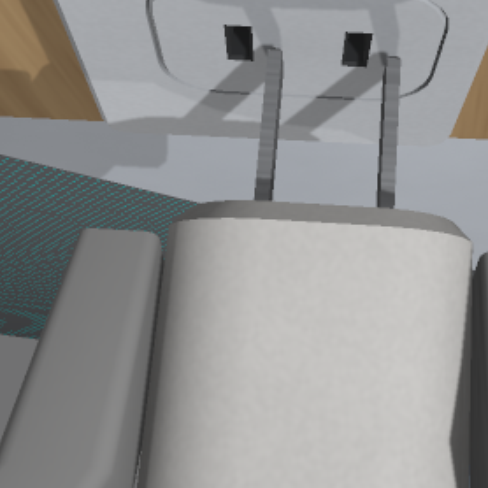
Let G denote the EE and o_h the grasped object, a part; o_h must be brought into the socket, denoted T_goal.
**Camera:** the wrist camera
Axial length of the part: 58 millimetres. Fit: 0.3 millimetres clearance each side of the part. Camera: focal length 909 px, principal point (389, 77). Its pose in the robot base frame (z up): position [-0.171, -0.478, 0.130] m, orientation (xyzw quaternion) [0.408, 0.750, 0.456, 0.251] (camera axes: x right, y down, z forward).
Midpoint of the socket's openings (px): (298, 46)
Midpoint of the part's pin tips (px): (334, 60)
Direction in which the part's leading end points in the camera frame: [0.05, -0.95, 0.32]
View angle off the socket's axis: 61 deg
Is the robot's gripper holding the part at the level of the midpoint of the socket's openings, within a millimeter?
Yes
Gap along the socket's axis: 0.8 mm
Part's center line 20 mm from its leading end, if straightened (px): (327, 236)
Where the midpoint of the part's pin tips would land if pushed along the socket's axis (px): (334, 54)
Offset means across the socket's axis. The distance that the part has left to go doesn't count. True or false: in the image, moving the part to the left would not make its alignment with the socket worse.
True
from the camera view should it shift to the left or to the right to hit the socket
to the left
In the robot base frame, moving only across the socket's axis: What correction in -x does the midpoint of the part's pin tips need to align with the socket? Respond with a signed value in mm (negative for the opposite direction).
-0.7
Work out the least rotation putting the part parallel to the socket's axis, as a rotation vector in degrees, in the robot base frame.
[3, -9, 0]
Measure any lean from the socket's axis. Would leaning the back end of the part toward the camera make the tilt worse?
No
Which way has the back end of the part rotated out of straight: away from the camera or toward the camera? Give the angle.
Away from the camera, 9°
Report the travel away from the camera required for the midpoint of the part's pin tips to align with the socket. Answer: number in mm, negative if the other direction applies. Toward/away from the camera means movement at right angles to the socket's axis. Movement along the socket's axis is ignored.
-1.3
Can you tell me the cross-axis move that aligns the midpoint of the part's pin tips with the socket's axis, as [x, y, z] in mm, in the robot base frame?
[0.7, -4.1, 0.0]
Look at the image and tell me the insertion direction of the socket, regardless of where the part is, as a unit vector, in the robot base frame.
[0.00, 0.00, -1.00]
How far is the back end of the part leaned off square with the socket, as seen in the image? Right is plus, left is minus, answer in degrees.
-2°
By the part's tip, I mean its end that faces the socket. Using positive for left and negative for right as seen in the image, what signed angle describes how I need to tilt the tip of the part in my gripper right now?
2°
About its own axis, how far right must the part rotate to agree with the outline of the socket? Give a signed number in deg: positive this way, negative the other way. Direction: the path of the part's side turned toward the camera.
1
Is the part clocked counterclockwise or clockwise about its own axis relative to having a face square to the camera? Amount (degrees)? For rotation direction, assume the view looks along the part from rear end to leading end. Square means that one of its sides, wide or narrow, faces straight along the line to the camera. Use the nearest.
0 deg
